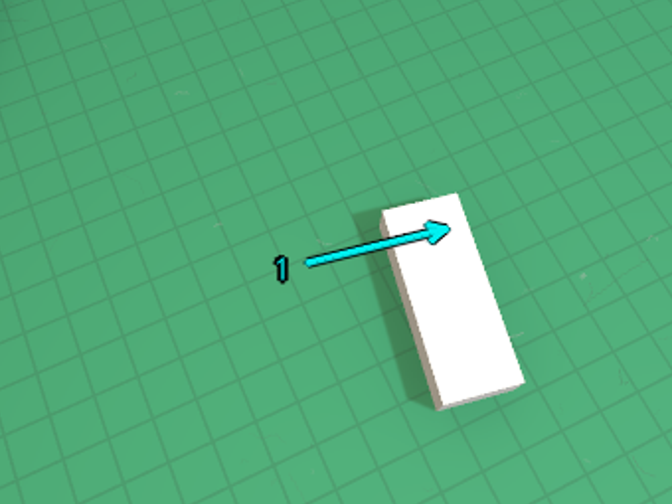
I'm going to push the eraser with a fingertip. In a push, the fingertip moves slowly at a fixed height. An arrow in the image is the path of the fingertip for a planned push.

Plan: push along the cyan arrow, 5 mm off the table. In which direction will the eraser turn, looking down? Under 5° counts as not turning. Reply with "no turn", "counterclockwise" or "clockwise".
clockwise

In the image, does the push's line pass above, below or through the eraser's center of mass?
Above it

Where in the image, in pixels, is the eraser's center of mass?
[446, 299]

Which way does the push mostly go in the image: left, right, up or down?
right

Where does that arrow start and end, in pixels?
From [308, 262] to [445, 229]
